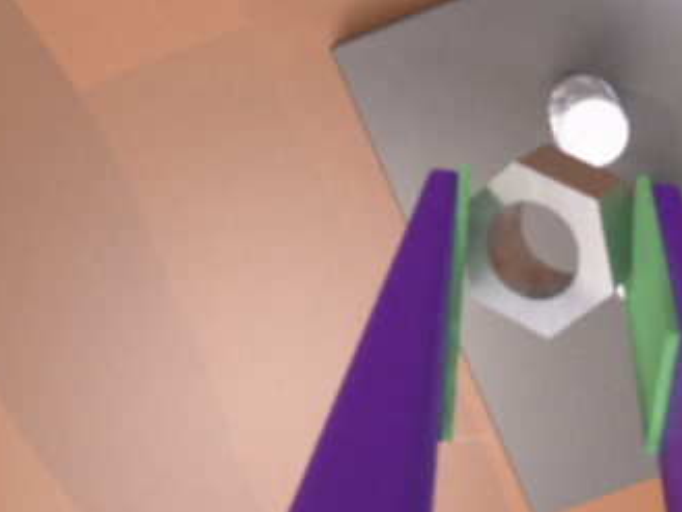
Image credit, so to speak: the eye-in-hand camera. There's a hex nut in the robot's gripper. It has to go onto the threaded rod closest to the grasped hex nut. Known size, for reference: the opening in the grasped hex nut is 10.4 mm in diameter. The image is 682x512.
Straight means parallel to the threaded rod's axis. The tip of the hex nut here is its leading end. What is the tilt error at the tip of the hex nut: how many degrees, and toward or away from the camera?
10° away from the camera

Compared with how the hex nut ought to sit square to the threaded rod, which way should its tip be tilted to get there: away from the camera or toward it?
Toward it
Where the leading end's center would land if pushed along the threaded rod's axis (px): [546, 150]
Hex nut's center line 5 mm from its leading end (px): [545, 240]

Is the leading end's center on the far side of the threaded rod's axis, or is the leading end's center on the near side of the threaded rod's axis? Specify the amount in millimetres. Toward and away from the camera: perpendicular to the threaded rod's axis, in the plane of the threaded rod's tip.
Far side, 0.4 mm
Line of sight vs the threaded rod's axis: 16 degrees
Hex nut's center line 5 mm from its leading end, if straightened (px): [568, 242]
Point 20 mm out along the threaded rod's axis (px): [611, 177]
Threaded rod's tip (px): [593, 133]

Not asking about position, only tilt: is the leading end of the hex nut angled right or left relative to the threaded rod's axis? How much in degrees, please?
Right, 26 degrees

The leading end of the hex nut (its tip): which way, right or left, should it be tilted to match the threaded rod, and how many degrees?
Left, 26°

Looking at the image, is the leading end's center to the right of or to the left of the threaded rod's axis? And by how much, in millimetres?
Left, 6.6 mm

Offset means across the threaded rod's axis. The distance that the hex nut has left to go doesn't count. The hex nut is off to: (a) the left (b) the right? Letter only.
a
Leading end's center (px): [564, 225]
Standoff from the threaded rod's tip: 29.8 mm
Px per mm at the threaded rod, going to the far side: 7.2
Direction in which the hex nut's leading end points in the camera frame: [0.44, -0.19, 0.88]
